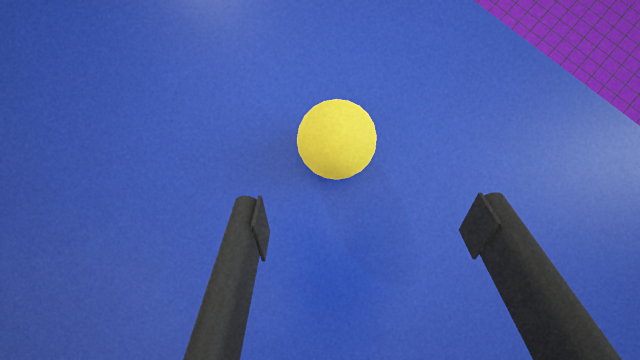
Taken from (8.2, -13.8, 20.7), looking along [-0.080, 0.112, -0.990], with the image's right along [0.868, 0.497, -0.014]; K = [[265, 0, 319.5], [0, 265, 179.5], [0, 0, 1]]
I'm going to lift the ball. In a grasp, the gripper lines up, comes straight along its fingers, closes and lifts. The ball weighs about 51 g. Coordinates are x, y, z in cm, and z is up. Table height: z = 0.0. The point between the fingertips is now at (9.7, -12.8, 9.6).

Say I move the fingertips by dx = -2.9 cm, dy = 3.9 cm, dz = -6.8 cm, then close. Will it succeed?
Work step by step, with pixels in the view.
Open fingertips: (280, 144) and (400, 143)
Their height above the table: 2.8 cm
Way in: clear.
The fingers overlap it by 2.4 cm from their tips.
Width at the pads: 5.3 cm
Once gripped, the pads press on it about 10° from head-on.
Weight: about 51 g
Center of mass: (336, 140)
The pads can hold that.
Answer: Yes
